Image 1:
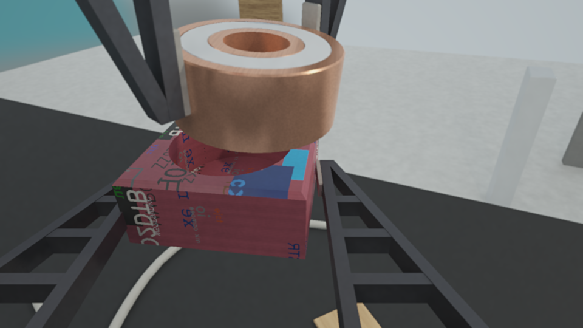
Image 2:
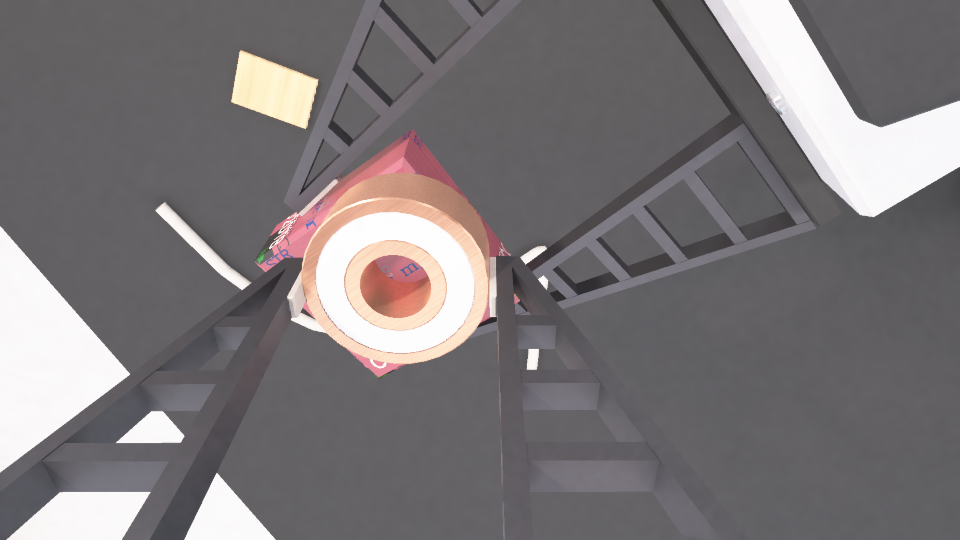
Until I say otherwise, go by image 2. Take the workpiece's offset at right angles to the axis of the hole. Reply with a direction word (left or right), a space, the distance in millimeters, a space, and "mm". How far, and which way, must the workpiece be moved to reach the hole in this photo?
left 1.5 mm
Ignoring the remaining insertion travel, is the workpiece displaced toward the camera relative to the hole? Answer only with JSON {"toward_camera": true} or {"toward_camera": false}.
{"toward_camera": true}
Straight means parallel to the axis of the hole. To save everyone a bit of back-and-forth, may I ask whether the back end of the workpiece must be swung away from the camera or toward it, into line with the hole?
Away
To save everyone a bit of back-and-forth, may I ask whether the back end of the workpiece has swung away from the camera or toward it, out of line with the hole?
Toward
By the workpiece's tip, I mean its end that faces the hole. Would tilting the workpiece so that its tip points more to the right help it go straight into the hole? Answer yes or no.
no
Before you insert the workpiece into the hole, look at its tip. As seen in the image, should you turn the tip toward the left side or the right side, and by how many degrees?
The left side, 1.8 degrees
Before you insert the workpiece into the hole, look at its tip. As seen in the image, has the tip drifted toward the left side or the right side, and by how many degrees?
The right side, 1.8 degrees
